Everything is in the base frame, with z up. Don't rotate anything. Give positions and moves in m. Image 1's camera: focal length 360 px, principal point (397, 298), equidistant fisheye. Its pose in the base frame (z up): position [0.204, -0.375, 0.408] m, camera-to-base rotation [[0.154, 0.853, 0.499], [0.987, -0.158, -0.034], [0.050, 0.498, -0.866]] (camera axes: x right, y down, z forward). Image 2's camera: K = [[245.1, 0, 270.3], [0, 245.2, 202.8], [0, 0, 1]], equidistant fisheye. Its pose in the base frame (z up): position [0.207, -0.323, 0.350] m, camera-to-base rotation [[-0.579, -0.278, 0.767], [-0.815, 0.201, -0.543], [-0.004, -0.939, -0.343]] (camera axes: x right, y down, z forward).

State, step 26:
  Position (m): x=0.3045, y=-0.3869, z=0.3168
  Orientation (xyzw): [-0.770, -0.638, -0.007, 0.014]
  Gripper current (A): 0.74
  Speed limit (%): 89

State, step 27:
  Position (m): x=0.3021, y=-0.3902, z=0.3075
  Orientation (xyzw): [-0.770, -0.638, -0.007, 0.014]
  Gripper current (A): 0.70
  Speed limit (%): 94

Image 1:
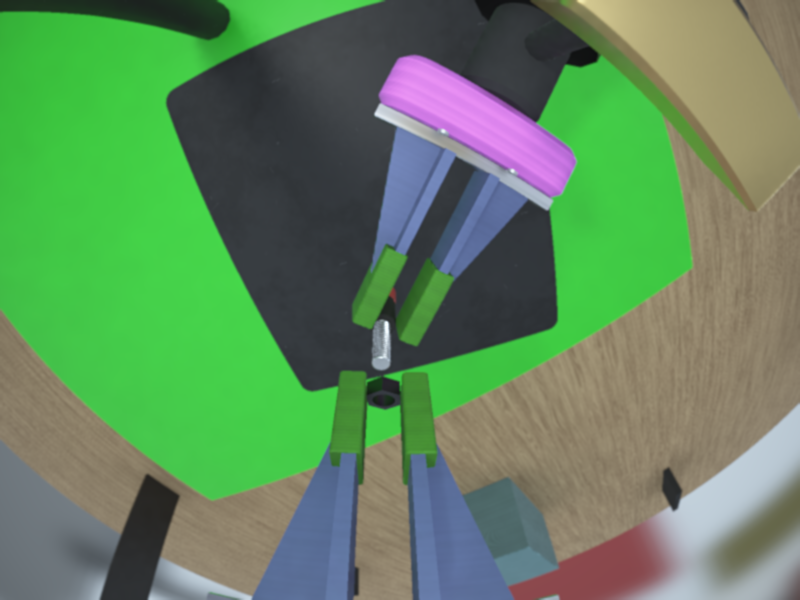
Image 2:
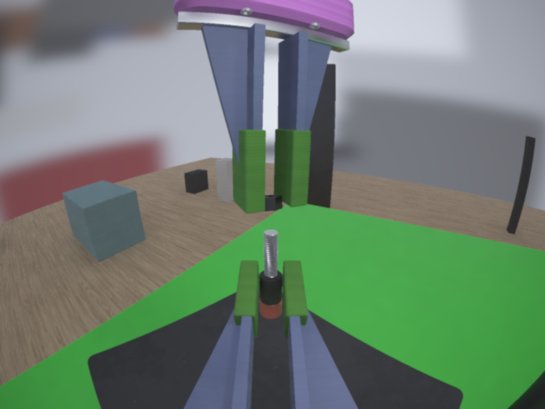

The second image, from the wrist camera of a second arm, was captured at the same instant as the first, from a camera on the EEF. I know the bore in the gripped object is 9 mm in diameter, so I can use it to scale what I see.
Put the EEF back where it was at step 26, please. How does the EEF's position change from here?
x=0.0024, y=0.0033, z=0.0093
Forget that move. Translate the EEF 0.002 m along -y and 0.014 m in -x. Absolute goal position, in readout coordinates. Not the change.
x=0.2881, y=-0.3922, z=0.3075
